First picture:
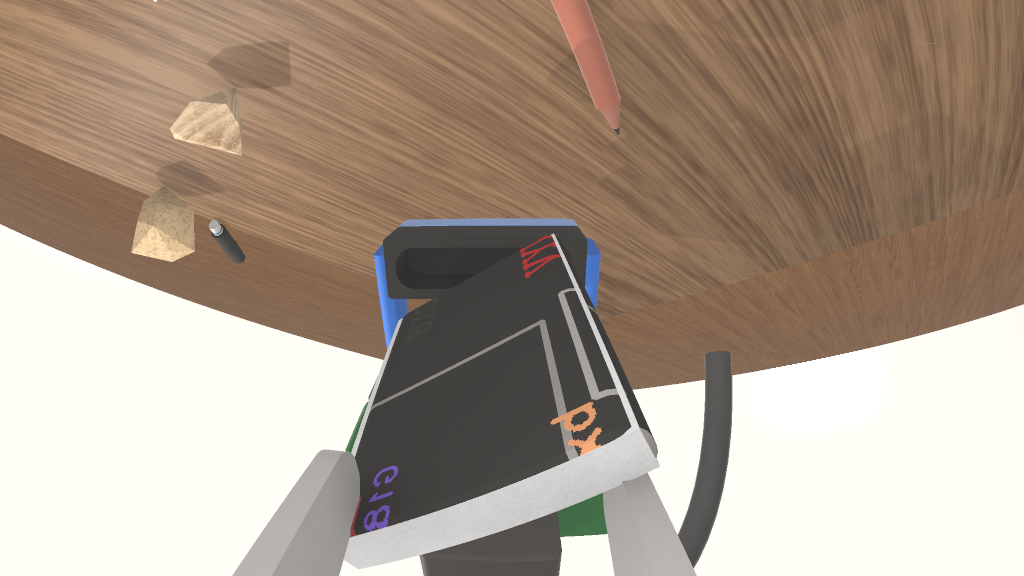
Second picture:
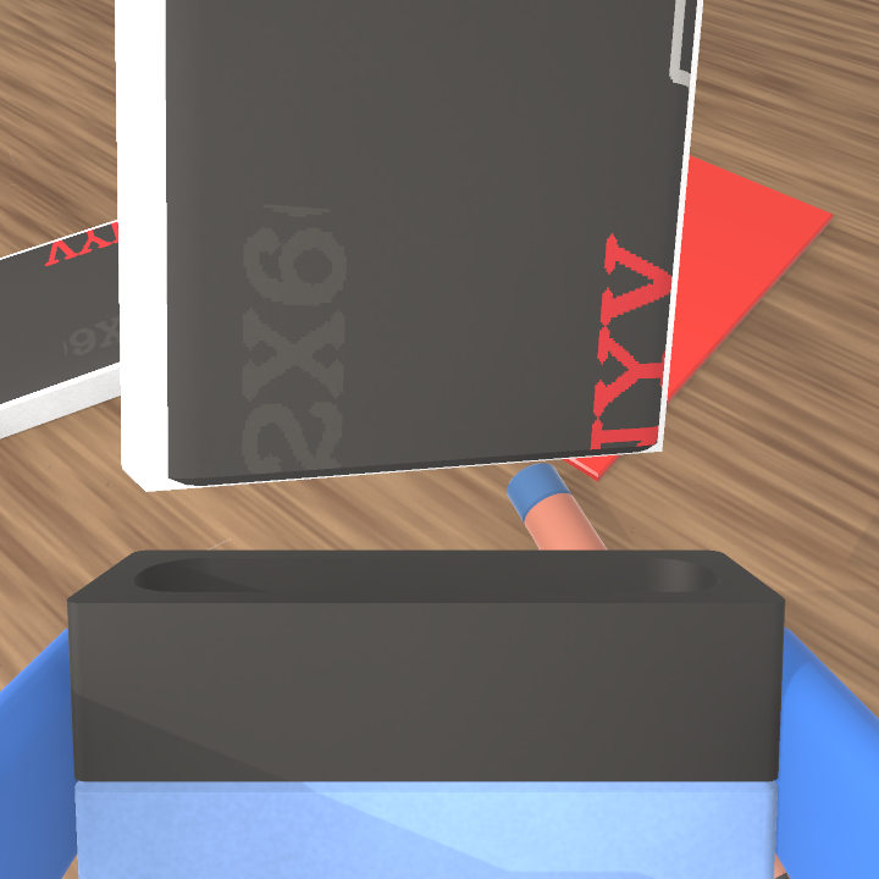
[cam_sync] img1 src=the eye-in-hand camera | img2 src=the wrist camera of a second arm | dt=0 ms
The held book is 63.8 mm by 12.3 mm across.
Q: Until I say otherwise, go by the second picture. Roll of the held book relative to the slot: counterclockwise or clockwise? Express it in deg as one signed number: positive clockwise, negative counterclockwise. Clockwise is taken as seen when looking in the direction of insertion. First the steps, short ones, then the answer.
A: Across its leading end, its midline runs from (139, 478) to (636, 443)
Matched to the slot, that would run from (146, 445) to (703, 471)
So it's rolled about 30° counterclockwise
Final answer: -30
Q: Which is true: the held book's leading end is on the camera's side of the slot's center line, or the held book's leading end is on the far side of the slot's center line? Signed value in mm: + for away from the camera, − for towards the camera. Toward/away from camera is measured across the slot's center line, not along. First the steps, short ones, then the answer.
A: The second picture: leading end at (425, 458), slot at (427, 573)
The first picture: leading end at (481, 289), slot at (484, 268)
Let g be the gap along the axis, d the offset away from the second picture's camera, and s the offset to the right in the second picture
s ≈ -0.2 mm
In the second picture it looks 12.8 mm out along the axis: 0.97 g + 0.25 d = 12.8
In the first picture it looks 7.3 mm out along the axis: 0.3 g - 0.93 d - 0.21 s = 7.3
Solving: g = 14.0 mm, d = -3.3 mm
Final answer: -3.3
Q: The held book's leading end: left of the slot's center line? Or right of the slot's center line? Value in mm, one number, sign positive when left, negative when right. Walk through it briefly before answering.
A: Leading end at (425, 458), slot at (427, 573)
Gap along the axis ≈ 14.0 mm
Pushed straight in, it lands at (425, 580)
Its miss has a component of 1.6 px left
Scale that way ≈ 8.65 px/mm
Offset = 1.6 / 8.65 = 0.2 mm
Final answer: 0.2
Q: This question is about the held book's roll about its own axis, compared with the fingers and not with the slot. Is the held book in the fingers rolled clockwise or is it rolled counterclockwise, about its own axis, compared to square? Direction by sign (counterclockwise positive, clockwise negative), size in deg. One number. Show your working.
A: Across its leading end, its midline runs from (139, 478) to (636, 443)
Square in the fingers, that would run from (145, 446) to (703, 470)
So it's rolled about 30° counterclockwise
Final answer: 30
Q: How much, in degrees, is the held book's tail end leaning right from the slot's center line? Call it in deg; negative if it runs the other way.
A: 3
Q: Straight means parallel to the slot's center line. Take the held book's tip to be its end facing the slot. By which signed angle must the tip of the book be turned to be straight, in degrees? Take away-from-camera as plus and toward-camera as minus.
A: -4°
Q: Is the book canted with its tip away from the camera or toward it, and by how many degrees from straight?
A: Tip away from the camera, 4°
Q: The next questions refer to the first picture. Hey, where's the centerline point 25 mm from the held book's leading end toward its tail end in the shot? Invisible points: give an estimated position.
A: (479, 325)
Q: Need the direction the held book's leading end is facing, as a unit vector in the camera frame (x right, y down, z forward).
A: [-0.05, -0.41, 0.91]
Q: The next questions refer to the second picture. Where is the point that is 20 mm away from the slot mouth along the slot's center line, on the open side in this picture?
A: (426, 403)
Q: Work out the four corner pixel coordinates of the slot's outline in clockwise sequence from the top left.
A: (116, 592), (159, 557), (695, 557), (736, 592)
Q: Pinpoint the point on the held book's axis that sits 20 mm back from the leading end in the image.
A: (433, 278)
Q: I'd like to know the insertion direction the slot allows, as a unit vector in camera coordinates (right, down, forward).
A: [0.00, 0.99, 0.11]
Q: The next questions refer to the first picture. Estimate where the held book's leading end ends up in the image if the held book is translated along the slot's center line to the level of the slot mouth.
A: (484, 276)
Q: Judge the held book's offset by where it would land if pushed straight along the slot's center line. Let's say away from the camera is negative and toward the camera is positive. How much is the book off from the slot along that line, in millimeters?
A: -3.2 mm
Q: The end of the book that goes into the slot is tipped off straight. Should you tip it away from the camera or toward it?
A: away
